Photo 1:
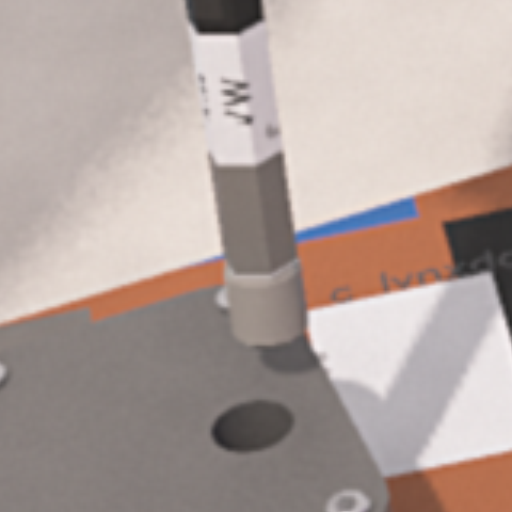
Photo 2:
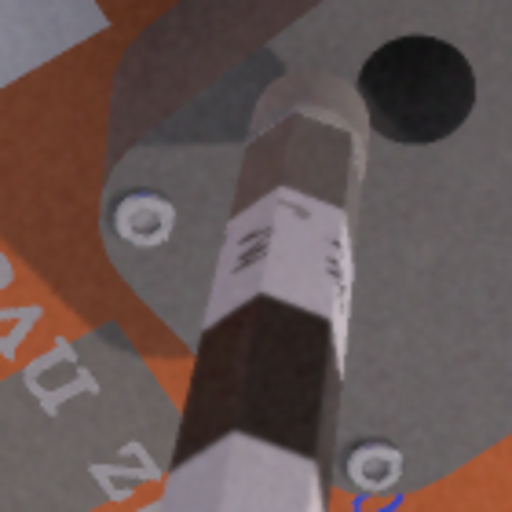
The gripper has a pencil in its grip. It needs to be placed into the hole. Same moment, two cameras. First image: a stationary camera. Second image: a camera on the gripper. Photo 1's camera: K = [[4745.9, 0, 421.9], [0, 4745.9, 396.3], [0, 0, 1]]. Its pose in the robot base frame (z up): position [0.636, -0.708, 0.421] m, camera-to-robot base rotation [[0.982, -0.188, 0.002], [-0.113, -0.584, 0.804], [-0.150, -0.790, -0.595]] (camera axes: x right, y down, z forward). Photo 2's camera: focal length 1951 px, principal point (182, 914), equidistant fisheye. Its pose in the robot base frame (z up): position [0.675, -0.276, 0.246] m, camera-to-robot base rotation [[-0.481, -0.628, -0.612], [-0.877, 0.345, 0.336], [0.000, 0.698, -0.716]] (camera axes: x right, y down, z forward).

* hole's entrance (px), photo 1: (252, 426)
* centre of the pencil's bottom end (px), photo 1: (271, 333)
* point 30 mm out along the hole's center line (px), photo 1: (206, 216)
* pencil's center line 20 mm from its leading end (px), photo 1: (250, 182)
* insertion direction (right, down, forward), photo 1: [0.15, 0.79, 0.60]
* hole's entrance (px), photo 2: (416, 90)
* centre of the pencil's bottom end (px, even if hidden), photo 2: (312, 118)
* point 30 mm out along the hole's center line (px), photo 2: (461, 240)
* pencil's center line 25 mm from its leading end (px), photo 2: (290, 249)
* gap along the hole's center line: 6.9 mm
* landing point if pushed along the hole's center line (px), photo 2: (307, 89)
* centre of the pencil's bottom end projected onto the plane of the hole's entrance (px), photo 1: (281, 380)

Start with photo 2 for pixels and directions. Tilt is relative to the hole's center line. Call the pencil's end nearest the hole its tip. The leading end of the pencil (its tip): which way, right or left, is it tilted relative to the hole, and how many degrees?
Right, 6°

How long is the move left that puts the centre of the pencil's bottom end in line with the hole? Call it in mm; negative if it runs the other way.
-8.6

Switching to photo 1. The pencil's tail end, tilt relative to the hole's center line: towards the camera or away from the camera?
away
